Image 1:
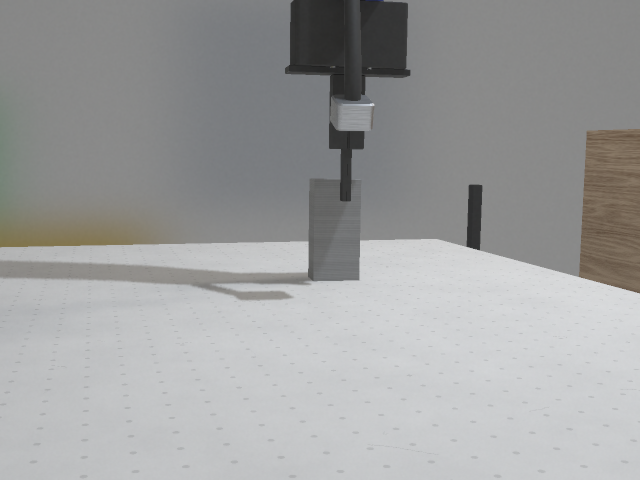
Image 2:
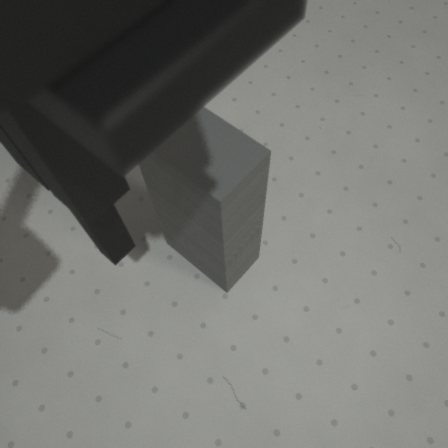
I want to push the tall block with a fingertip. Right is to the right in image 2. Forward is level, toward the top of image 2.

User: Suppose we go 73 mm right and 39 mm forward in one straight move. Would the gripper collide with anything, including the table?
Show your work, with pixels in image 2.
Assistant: Path of the gripper's tip: [118, 249] to [305, 161]
Height above the table: 81 mm to 81 mm
After 30 mm, a finger hits the tall block at [191, 201].
Answer: Yes.
